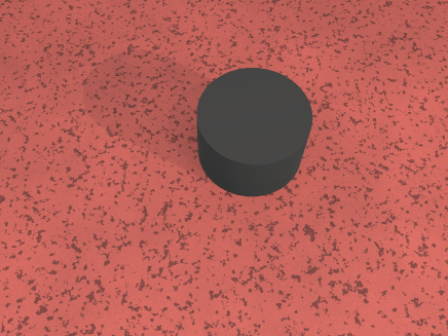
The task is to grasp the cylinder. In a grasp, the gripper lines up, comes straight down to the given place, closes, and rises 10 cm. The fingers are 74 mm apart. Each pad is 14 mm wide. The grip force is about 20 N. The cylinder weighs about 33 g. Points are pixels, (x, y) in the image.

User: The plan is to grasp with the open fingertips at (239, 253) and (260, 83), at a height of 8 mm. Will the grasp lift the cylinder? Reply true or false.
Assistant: true
